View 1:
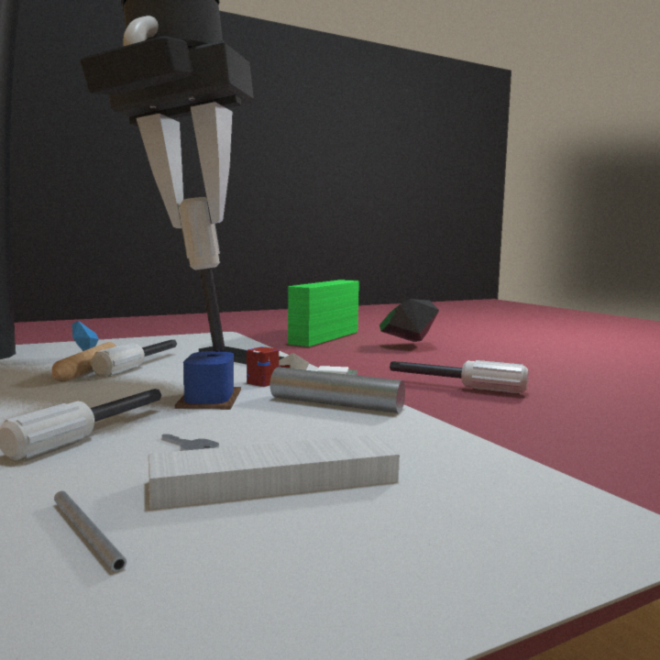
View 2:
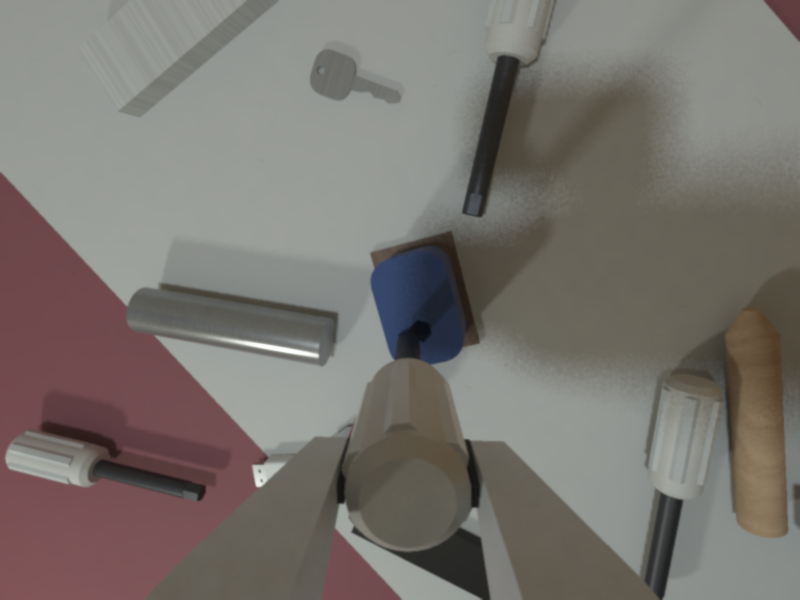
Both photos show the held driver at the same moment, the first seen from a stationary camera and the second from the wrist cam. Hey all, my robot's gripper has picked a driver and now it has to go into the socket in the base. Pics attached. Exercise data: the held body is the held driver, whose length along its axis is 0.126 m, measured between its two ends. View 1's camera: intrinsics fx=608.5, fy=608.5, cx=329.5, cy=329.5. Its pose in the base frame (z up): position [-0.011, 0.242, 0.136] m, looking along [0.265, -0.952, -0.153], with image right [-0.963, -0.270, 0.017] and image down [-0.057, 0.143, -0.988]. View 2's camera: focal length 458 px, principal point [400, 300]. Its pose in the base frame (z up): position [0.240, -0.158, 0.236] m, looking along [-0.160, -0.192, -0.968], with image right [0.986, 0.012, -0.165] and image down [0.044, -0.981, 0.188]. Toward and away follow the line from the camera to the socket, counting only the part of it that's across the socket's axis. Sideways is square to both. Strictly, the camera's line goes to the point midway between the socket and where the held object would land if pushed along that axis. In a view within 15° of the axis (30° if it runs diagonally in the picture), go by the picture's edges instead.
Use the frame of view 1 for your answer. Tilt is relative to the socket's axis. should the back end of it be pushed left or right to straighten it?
right
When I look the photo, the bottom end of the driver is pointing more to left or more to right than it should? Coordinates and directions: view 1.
right
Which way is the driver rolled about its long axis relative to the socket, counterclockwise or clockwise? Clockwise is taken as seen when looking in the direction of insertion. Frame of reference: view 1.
Clockwise
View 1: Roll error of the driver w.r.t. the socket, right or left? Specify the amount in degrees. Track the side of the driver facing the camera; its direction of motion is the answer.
Left, 16 degrees
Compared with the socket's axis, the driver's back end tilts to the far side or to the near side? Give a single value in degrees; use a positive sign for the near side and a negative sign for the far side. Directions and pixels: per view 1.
-2
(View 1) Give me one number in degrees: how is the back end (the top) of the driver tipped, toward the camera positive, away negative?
-2°
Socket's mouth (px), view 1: [212, 355]
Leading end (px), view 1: [219, 350]
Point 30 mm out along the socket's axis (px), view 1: [211, 319]
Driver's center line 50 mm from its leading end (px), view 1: [209, 291]
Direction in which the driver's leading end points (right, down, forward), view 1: [0.14, 0.98, 0.15]
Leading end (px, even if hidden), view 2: [408, 339]
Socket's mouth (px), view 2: [420, 331]
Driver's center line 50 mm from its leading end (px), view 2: [407, 373]
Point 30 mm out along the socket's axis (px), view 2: [411, 350]
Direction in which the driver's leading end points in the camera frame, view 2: [0.02, -0.15, 0.99]
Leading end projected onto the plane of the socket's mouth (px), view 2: [409, 336]
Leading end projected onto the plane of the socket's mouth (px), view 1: [219, 355]
